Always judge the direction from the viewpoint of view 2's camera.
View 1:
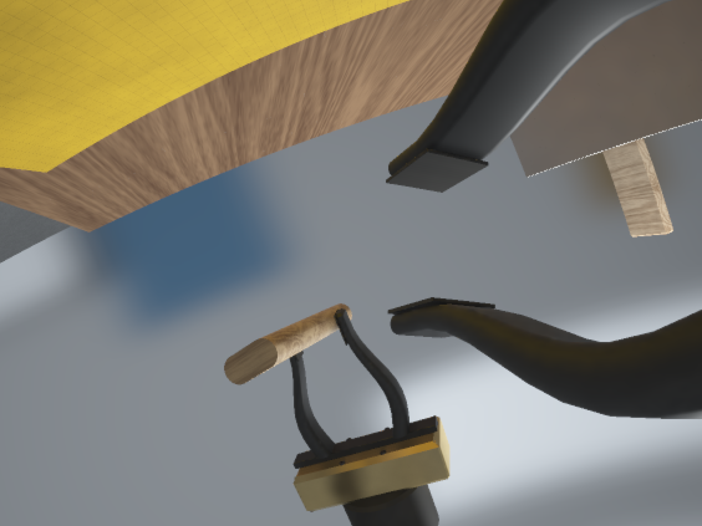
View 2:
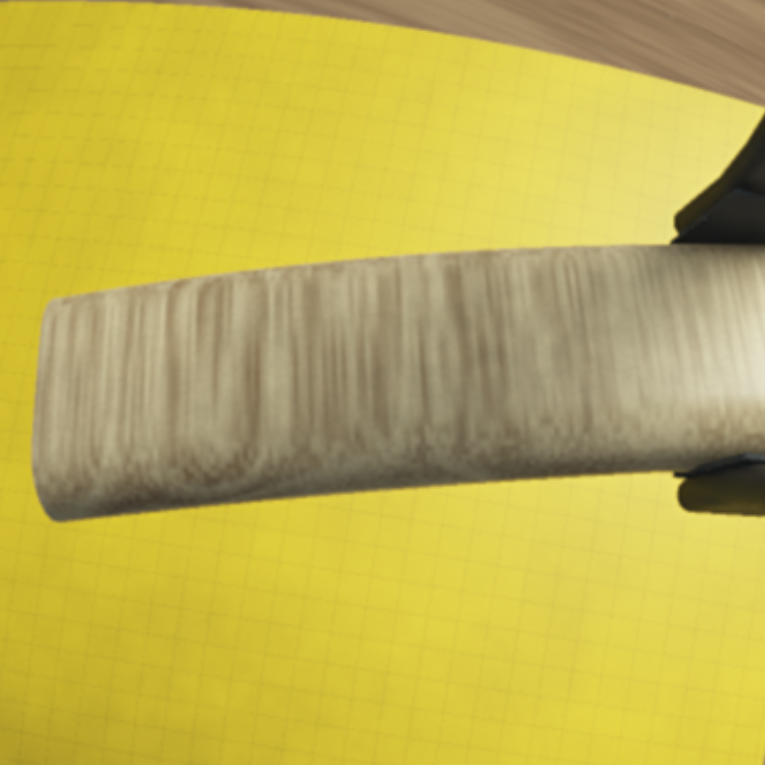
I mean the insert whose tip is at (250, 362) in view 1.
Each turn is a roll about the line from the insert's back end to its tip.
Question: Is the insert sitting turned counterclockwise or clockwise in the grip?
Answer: clockwise
